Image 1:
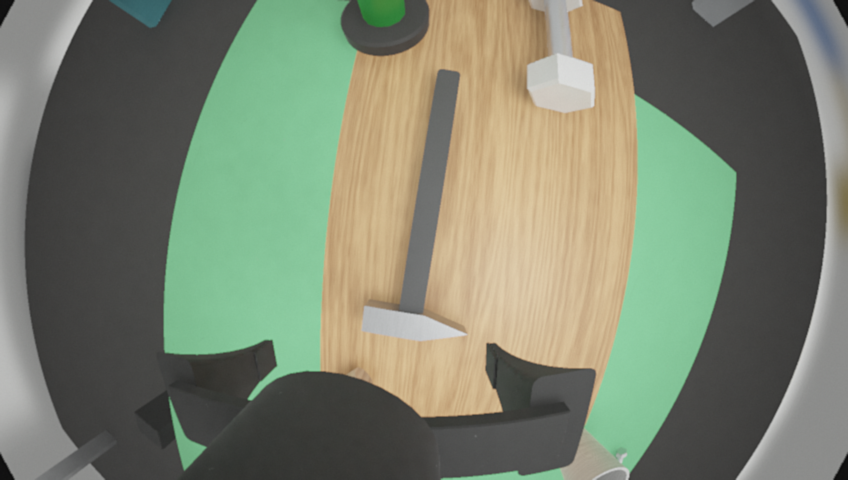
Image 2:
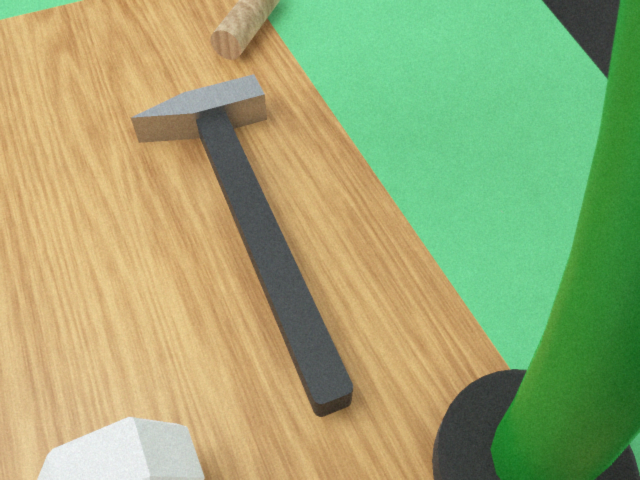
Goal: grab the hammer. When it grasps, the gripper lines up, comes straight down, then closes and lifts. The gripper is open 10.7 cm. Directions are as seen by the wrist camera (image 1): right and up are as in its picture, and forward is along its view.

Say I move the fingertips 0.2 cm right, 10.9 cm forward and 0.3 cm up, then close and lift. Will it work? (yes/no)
no

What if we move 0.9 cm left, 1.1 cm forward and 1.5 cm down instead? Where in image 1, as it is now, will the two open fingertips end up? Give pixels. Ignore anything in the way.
(273, 367) and (463, 374)

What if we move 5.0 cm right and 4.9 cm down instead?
(373, 439) and (563, 424)

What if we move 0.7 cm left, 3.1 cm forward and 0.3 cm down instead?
(287, 339) and (462, 342)

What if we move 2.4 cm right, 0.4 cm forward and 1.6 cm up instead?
(316, 326) and (531, 321)

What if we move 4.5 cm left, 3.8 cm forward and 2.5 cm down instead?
(249, 359) and (398, 370)

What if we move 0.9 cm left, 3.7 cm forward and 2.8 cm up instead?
(286, 288) and (459, 287)

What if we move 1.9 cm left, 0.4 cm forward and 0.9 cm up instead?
(248, 330) and (446, 337)

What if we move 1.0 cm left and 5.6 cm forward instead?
(298, 323) and (453, 325)
